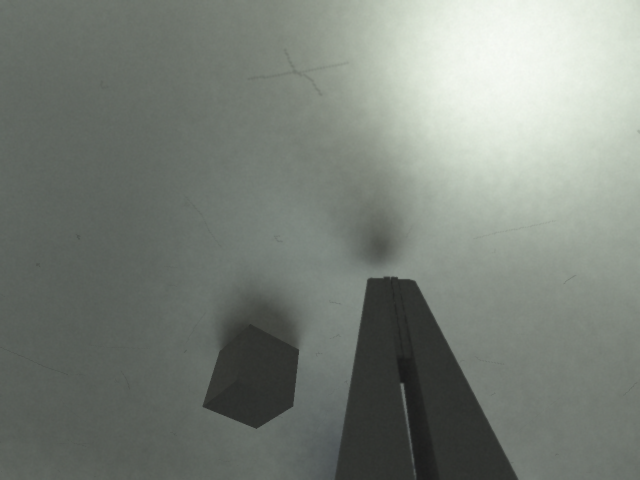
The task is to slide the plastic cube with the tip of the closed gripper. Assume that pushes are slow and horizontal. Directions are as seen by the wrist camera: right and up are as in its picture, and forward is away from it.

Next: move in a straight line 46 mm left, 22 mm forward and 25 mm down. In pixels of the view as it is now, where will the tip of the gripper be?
(234, 357)

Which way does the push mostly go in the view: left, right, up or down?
left

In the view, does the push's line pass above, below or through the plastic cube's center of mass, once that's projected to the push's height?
Above it

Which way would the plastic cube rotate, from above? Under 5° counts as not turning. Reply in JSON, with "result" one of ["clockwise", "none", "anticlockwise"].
{"result": "anticlockwise"}

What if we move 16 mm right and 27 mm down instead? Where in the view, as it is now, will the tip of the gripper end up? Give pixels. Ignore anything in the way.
(449, 391)

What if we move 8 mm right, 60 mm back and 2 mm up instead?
(576, 347)

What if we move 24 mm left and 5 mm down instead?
(297, 307)
